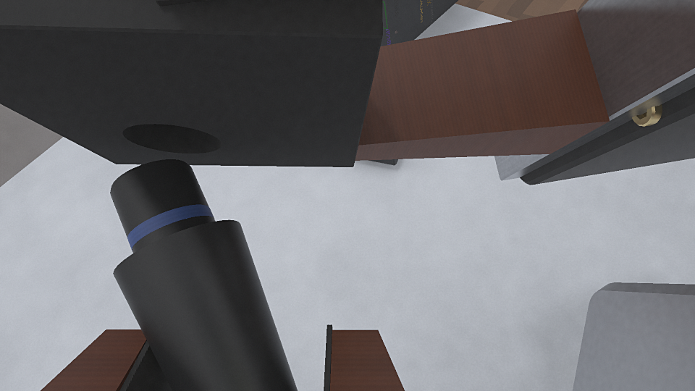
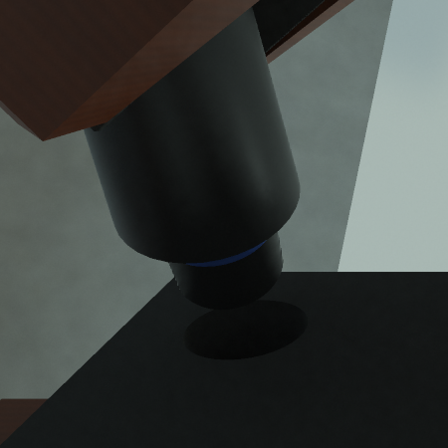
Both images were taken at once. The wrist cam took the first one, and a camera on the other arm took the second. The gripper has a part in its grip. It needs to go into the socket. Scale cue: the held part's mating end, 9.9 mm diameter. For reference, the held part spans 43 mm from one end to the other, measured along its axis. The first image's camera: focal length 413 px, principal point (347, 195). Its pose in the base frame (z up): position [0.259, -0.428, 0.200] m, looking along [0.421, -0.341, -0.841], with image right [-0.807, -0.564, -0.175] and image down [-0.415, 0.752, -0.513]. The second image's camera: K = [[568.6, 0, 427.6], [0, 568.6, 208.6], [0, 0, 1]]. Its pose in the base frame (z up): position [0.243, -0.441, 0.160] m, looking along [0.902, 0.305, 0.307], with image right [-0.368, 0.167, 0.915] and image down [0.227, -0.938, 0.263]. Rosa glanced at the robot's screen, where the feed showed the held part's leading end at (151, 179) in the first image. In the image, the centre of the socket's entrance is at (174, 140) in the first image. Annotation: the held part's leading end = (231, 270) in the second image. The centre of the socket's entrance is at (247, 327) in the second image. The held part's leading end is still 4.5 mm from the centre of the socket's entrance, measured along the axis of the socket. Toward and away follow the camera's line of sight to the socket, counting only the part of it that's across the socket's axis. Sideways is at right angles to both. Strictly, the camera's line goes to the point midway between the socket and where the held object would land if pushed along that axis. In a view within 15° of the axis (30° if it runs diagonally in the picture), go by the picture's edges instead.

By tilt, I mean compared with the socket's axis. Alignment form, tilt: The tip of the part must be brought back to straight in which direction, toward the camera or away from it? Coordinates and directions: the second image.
The tip must be brought back 27° toward the camera.
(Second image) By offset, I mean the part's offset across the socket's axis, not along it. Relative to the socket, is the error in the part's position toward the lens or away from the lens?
Away from the lens
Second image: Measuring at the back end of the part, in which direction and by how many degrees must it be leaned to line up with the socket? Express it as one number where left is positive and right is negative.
-6°
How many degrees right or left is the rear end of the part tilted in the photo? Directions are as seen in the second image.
6° left.
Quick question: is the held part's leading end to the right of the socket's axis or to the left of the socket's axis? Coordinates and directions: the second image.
Left
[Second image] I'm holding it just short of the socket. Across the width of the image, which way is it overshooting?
To the left.
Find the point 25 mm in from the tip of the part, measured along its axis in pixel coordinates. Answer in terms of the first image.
(231, 368)
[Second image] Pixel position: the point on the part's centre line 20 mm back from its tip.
(180, 94)
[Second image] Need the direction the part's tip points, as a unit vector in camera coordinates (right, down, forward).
[-0.05, 0.71, 0.70]
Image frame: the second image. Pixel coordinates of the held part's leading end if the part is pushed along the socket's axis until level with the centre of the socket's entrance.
(236, 311)
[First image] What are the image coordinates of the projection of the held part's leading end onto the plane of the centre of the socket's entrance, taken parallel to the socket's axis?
(155, 145)
